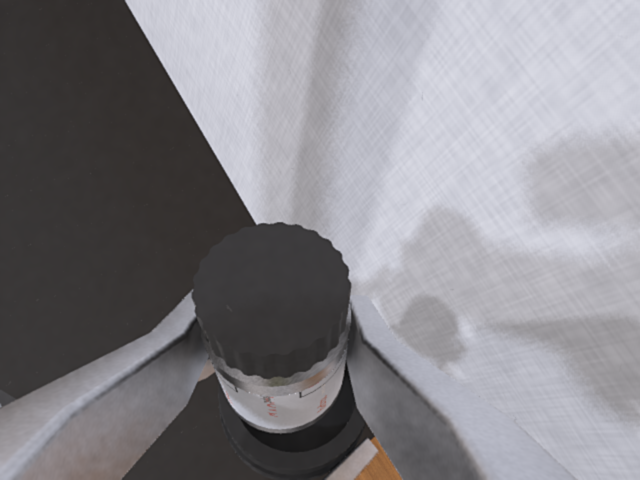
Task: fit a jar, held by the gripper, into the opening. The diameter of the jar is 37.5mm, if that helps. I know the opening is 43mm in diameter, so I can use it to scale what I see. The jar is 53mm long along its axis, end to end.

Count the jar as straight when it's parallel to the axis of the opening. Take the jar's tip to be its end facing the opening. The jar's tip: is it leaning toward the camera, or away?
toward

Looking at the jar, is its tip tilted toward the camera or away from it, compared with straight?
toward

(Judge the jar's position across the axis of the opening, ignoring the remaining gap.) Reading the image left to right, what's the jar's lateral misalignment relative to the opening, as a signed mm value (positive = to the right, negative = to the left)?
-4 mm

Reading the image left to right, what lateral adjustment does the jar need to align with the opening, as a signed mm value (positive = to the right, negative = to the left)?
+4 mm

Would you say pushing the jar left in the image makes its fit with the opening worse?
Yes

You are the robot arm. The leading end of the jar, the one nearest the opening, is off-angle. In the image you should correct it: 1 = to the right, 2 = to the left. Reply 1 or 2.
2
